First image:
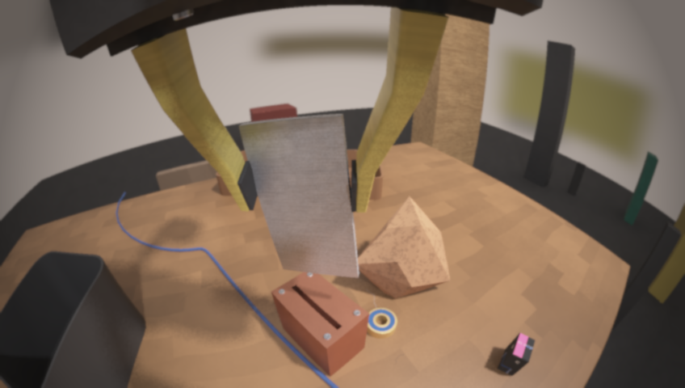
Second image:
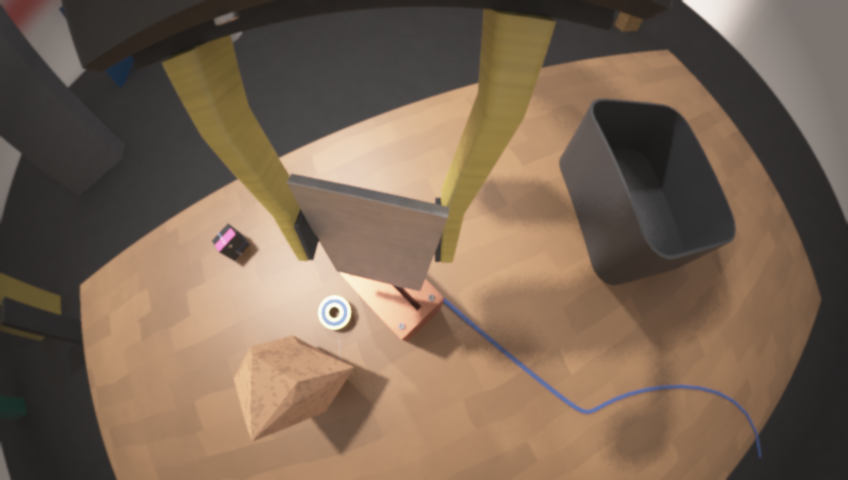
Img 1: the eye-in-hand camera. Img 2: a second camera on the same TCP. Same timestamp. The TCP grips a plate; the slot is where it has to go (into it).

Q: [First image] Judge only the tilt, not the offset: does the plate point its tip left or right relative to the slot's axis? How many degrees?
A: right, 6 degrees
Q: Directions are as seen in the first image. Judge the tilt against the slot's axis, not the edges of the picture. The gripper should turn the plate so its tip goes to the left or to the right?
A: So the tip goes to the left.
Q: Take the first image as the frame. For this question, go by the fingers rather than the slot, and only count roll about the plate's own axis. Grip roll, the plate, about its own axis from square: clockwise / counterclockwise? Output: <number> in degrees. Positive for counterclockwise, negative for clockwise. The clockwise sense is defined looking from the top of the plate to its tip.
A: -11
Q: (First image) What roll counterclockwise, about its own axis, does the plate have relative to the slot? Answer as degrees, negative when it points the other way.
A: 34
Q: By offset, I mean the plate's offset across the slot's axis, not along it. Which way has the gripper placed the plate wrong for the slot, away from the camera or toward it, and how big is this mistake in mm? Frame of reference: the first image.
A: Away from the camera, 4.0 mm.
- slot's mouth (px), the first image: (314, 305)
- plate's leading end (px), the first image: (319, 272)
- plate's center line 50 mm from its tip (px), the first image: (302, 198)
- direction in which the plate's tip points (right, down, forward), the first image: [0.10, 0.85, 0.51]
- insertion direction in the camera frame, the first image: [0.00, 0.87, 0.49]
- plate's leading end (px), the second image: (378, 279)
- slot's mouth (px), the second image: (393, 281)
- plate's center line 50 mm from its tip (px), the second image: (372, 244)
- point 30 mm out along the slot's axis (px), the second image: (387, 268)
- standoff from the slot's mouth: 27.3 mm
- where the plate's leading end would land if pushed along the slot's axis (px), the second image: (385, 289)
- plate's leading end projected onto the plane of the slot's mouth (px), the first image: (322, 300)
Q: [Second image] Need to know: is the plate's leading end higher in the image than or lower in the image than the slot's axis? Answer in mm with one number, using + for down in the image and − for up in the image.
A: 4.8
